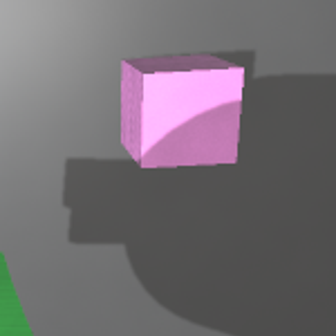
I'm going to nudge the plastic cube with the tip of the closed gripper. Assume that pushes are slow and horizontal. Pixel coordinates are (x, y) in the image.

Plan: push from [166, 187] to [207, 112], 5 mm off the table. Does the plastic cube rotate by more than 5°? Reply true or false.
true
